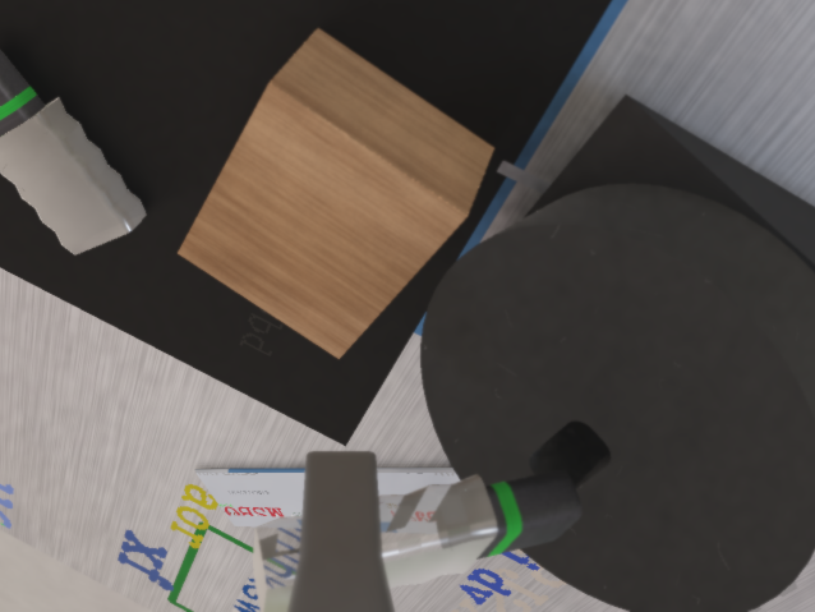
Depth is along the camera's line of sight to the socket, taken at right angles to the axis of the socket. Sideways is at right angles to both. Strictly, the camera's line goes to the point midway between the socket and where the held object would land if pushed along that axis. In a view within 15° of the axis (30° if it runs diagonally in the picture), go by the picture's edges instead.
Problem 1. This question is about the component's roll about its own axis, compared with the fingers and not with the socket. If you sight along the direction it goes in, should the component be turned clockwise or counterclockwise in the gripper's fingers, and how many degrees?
Counterclockwise, 30 degrees

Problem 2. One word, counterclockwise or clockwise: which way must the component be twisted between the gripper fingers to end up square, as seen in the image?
counterclockwise

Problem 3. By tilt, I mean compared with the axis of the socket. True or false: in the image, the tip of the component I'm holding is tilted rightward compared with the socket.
True

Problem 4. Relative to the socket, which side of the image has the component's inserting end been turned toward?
Right

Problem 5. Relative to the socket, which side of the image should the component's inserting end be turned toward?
Left

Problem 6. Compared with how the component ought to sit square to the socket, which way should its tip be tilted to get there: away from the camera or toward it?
Away from the camera

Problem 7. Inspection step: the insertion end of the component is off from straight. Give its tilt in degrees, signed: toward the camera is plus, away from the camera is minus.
17°

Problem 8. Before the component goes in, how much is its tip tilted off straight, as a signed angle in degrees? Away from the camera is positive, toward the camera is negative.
-17°

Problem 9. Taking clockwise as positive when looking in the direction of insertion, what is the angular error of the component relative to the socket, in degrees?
-2°

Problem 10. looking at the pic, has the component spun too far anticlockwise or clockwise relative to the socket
anticlockwise

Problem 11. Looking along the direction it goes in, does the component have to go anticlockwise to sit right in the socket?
No

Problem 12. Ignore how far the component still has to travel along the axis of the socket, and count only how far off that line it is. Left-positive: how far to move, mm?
4 mm

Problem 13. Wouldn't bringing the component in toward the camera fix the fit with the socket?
No

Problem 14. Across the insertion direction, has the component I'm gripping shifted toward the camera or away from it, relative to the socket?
It has shifted toward the camera.
